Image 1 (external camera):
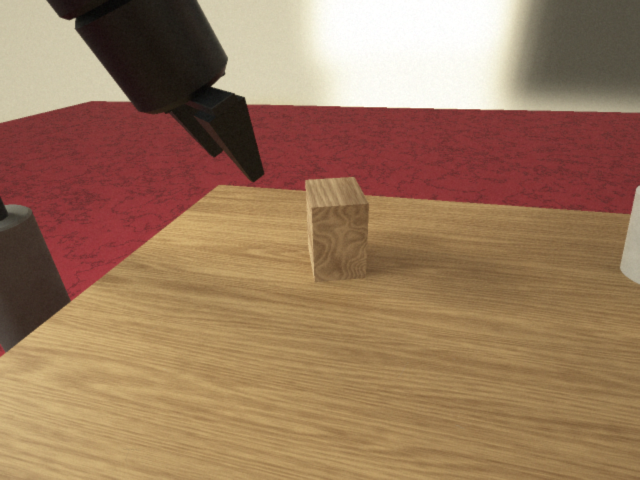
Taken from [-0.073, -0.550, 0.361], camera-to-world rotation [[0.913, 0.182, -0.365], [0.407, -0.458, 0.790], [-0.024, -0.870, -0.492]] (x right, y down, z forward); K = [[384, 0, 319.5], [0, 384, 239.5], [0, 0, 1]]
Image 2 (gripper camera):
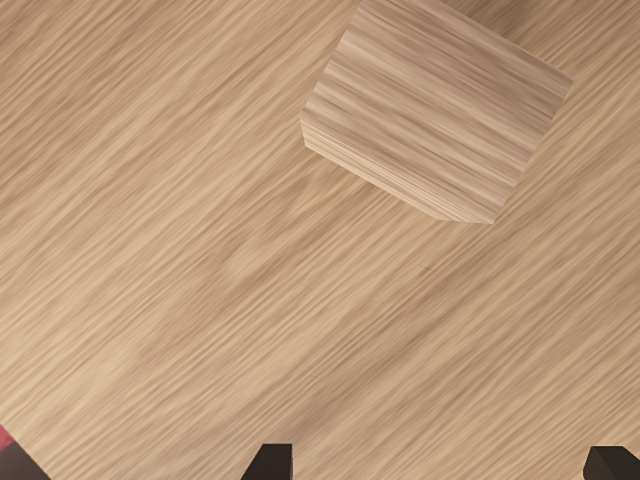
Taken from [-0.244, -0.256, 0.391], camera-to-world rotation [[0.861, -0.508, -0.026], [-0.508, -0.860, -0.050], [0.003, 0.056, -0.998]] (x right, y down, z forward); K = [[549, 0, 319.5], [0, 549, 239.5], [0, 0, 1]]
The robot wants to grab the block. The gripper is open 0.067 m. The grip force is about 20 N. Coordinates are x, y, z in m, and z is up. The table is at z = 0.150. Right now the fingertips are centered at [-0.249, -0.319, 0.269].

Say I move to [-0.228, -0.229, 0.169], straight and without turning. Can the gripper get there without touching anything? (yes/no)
no

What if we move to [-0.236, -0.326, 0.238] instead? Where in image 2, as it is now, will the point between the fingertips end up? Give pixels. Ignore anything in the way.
[467, 407]

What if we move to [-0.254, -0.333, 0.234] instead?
[422, 452]

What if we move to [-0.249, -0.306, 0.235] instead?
[391, 366]
